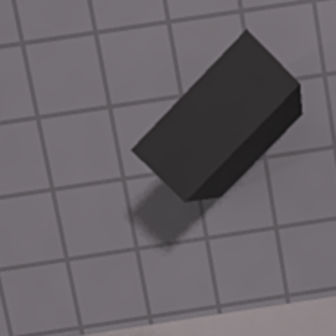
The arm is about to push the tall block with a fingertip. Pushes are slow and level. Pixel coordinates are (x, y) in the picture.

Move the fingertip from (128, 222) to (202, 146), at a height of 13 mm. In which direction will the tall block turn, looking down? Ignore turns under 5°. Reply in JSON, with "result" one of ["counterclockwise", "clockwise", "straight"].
{"result": "clockwise"}
